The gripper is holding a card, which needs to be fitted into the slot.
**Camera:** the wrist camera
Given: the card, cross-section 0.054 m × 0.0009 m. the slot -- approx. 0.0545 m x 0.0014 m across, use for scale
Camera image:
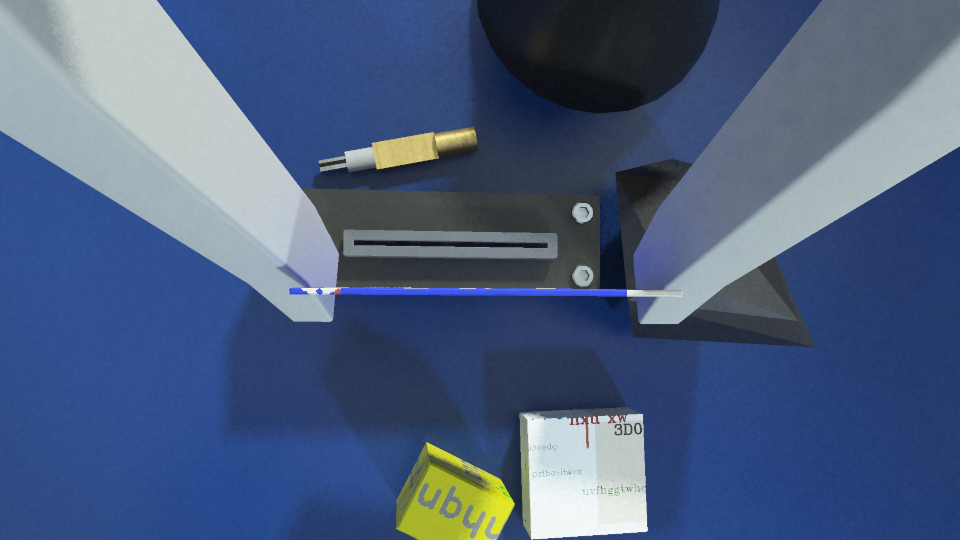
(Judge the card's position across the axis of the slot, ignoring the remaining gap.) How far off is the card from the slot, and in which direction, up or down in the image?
13.2 mm down
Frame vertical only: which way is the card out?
Toward the bottom
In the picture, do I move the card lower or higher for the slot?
Move it higher in the picture.
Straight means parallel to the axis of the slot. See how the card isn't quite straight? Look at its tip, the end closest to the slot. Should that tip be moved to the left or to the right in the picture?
Left
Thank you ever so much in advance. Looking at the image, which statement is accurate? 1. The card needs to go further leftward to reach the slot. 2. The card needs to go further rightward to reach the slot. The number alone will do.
1
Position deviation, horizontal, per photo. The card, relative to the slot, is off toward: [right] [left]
Right
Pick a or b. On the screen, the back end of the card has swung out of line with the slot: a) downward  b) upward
a
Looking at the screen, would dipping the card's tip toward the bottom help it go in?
Yes
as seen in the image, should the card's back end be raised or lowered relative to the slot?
it should be raised.
